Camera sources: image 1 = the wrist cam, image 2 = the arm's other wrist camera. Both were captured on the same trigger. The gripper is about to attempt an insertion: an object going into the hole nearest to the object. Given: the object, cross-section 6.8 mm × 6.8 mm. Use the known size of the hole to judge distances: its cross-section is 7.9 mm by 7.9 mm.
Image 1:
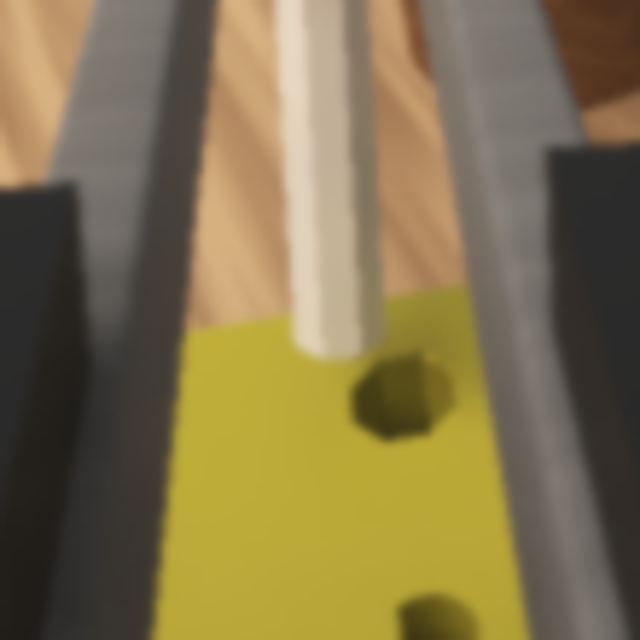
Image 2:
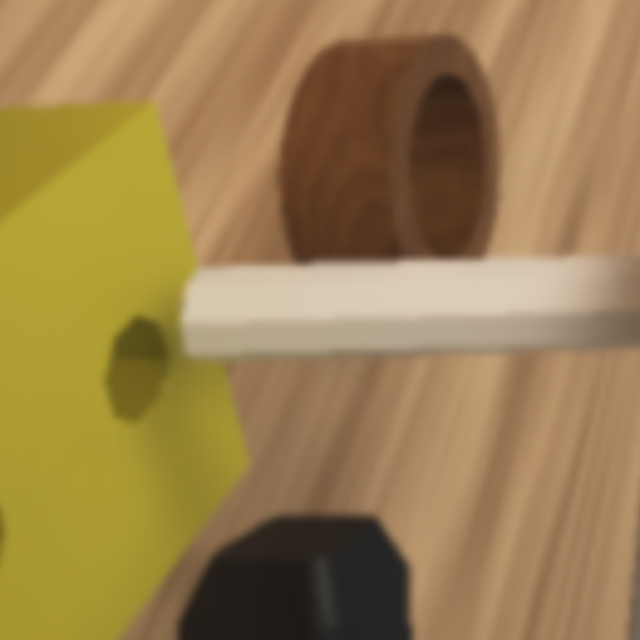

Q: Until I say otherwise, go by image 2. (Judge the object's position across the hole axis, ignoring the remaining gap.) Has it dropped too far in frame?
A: No
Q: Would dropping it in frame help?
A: Yes
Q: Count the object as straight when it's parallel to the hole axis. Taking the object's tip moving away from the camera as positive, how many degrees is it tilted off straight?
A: -12°
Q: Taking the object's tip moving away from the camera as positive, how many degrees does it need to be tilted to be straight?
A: 12°
